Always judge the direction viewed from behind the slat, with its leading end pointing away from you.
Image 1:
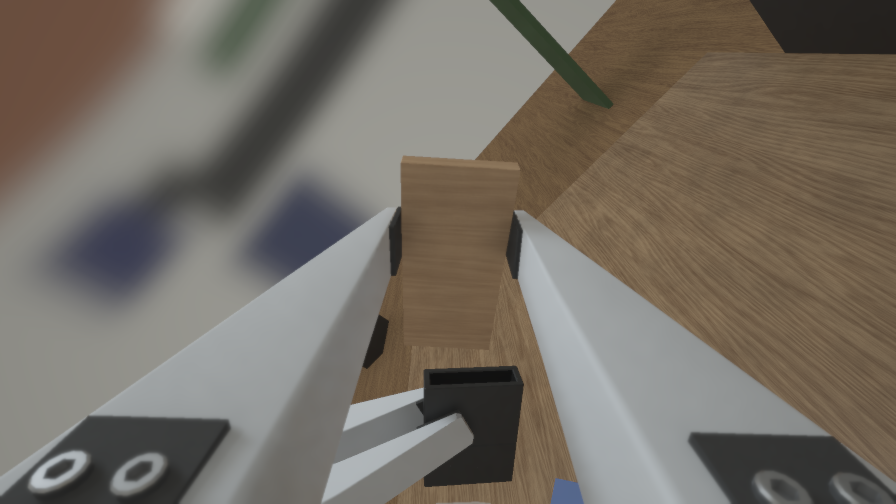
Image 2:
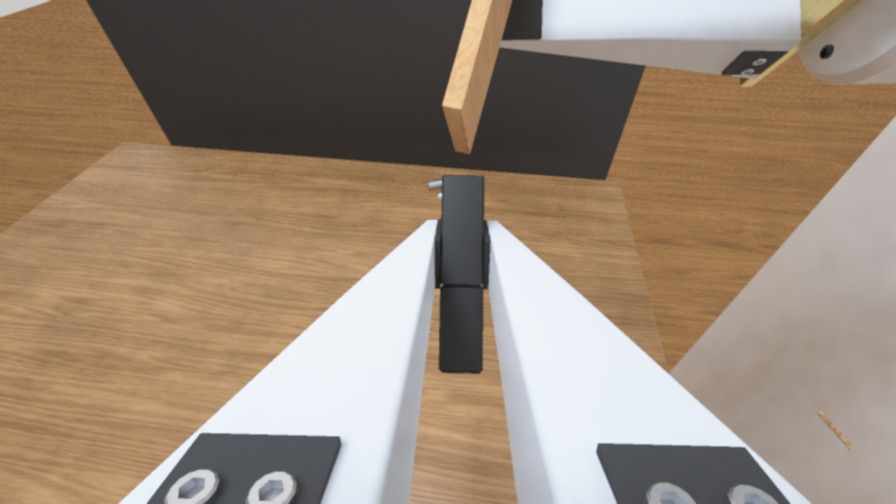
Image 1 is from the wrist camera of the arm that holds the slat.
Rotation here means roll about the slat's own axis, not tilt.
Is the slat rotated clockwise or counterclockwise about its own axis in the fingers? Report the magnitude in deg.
clockwise, 0.3 deg
